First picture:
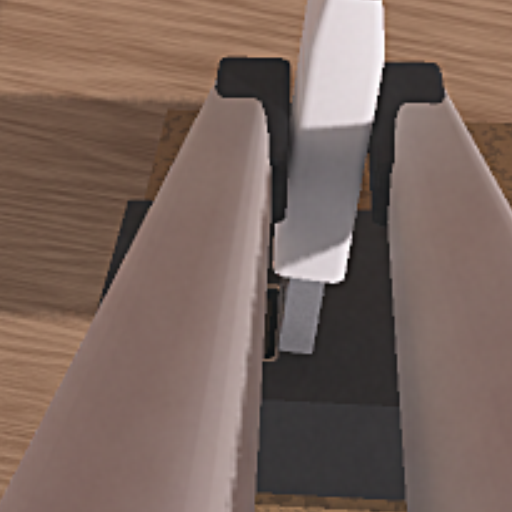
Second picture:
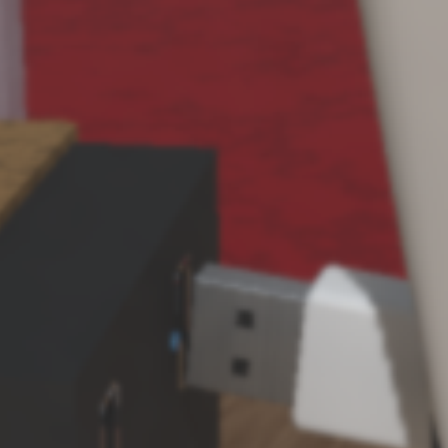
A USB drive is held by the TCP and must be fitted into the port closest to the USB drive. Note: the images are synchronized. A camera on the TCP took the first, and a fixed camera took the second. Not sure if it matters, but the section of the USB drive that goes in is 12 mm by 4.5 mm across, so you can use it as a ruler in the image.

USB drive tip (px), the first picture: (295, 321)
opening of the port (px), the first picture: (257, 321)
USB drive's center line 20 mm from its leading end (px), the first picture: (317, 189)
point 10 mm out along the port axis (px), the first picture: (258, 262)
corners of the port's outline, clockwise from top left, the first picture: (242, 286), (279, 287), (274, 359), (234, 357)
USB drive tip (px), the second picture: (195, 324)
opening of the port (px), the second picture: (184, 323)
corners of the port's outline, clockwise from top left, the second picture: (187, 257), (189, 369), (180, 388), (178, 274)
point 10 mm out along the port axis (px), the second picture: (278, 328)
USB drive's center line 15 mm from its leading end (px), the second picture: (338, 352)
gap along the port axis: 2 mm
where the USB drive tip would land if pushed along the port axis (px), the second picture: (174, 323)
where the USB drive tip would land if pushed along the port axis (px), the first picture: (294, 333)
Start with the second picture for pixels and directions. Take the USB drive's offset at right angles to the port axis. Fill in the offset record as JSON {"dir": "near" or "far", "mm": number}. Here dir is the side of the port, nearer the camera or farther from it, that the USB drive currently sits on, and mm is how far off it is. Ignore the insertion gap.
{"dir": "near", "mm": 5}
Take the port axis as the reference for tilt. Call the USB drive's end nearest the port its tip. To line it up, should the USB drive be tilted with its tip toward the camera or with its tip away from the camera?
Tilt it 4° with its tip toward the camera.
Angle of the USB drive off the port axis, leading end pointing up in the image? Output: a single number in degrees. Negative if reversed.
+8
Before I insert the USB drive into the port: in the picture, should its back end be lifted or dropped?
Lifted
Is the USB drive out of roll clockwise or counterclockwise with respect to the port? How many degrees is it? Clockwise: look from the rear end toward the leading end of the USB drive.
1 degree counterclockwise
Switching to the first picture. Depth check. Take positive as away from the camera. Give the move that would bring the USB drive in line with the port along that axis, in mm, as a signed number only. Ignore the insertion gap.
+2
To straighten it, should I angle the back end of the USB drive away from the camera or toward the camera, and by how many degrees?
Toward the camera, 5 degrees
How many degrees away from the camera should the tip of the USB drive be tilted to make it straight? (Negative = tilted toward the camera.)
5°
